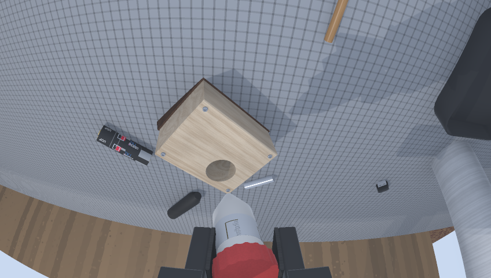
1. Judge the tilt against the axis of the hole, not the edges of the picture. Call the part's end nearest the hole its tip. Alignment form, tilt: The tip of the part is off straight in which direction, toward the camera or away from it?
The tip is off straight by 17° away from the camera.

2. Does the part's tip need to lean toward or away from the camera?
It needs to lean toward the camera.

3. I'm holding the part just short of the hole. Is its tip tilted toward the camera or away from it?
Away from the camera.

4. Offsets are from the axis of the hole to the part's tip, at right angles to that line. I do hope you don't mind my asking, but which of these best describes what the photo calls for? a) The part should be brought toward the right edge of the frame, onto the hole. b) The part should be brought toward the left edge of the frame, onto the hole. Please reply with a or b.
b

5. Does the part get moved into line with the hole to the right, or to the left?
left

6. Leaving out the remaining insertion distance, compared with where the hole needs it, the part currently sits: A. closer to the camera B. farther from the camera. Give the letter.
A

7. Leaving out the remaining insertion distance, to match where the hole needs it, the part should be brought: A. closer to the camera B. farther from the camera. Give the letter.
B
